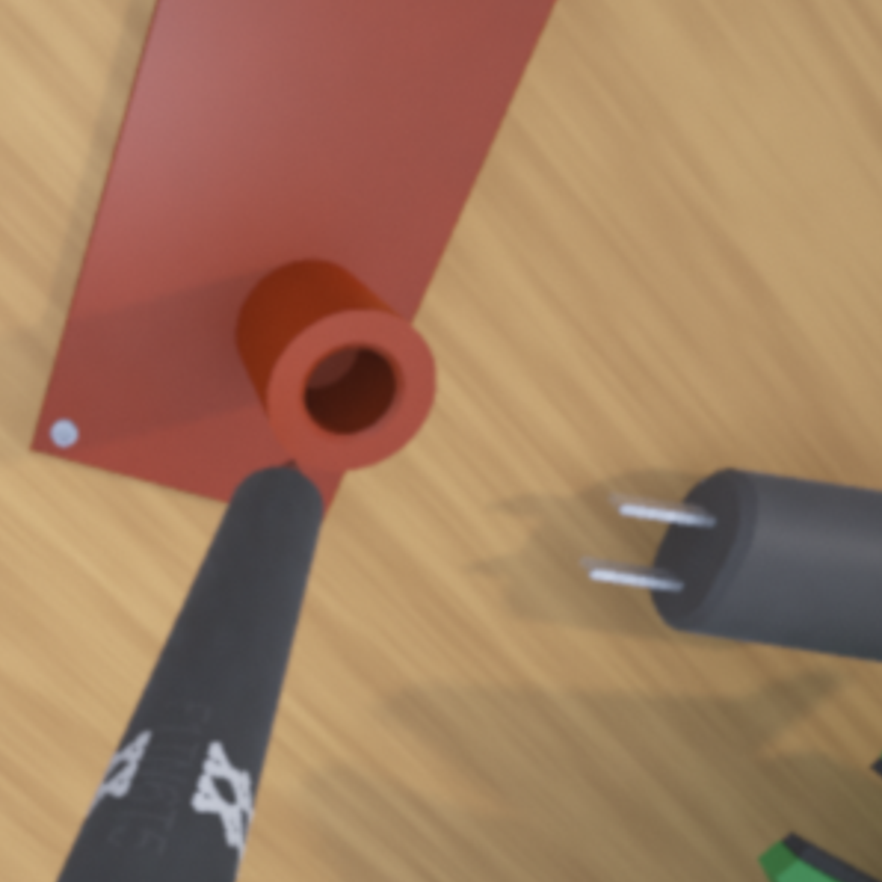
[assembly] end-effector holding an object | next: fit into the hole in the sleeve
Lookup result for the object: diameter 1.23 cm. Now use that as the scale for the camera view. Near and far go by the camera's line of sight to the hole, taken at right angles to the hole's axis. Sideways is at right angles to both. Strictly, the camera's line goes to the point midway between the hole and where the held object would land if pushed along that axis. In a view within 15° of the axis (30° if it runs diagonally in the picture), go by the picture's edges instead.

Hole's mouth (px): (350, 393)
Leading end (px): (292, 463)
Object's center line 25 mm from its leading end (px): (271, 524)
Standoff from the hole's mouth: 0.3 mm
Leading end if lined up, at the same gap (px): (351, 394)
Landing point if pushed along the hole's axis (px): (291, 463)
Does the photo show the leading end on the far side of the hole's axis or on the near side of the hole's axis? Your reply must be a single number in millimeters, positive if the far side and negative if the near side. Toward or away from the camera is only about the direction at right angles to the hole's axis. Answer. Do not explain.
4.6
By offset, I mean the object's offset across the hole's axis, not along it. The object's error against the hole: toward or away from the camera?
Away
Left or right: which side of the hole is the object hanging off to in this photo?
left
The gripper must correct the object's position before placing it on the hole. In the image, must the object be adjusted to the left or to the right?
To the right
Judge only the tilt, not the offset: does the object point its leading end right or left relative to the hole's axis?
Right
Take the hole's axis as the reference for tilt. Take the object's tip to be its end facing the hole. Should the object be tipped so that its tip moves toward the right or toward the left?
Its tip should move toward the left.
